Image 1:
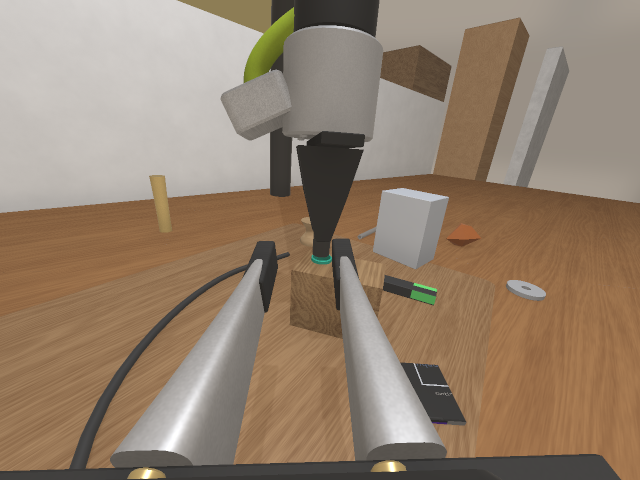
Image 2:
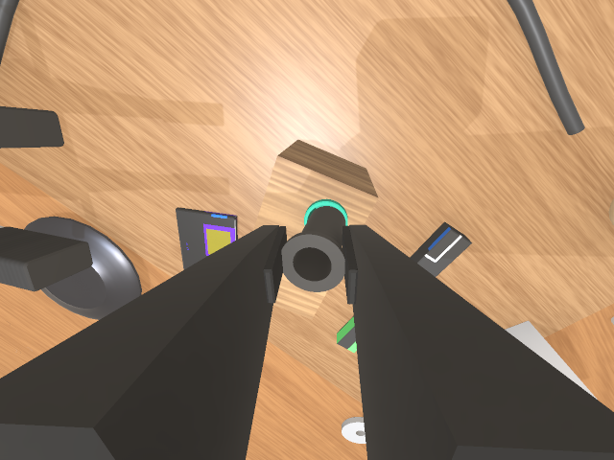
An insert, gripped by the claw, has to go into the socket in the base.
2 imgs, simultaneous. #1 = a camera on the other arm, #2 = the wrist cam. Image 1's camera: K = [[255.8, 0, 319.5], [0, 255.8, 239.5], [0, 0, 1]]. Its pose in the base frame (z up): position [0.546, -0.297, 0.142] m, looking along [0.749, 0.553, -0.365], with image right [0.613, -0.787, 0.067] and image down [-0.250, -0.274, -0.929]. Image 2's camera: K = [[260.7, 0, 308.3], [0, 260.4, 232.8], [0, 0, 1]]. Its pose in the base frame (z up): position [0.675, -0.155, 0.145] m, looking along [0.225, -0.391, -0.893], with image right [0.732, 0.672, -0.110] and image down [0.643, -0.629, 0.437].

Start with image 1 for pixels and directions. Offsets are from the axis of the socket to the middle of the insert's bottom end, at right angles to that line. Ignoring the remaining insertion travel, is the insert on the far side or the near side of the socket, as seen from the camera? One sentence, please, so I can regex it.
It is on the far side.
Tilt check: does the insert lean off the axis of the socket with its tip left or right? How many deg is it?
0°
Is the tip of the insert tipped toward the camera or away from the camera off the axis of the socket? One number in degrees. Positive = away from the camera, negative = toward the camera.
6
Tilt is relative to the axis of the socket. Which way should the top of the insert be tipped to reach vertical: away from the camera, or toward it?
away
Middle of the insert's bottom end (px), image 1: x=320, y=253
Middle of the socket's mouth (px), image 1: x=321, y=256
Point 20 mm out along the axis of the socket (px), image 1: x=323, y=233
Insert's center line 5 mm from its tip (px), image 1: x=321, y=247
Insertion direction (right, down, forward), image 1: [-0.07, 0.93, 0.36]
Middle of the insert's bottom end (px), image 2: x=327, y=223
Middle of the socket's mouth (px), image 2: x=325, y=222
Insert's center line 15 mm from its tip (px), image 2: x=320, y=241
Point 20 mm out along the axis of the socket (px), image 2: x=322, y=248
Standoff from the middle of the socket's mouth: 2.8 mm
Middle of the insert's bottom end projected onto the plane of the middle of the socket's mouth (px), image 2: x=327, y=220
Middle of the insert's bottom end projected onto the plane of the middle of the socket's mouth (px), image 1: x=320, y=256
